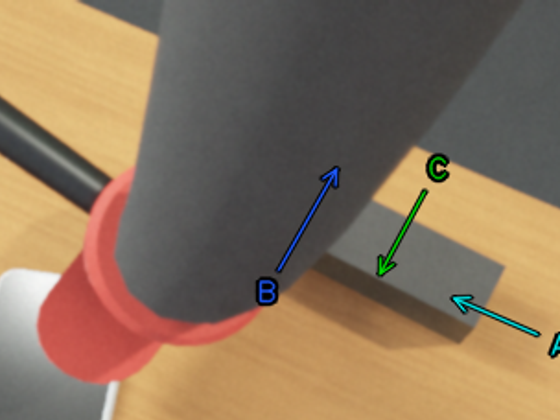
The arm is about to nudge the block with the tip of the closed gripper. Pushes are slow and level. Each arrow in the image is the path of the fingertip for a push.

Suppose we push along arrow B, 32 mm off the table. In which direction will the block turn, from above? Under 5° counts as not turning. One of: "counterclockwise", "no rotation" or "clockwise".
clockwise
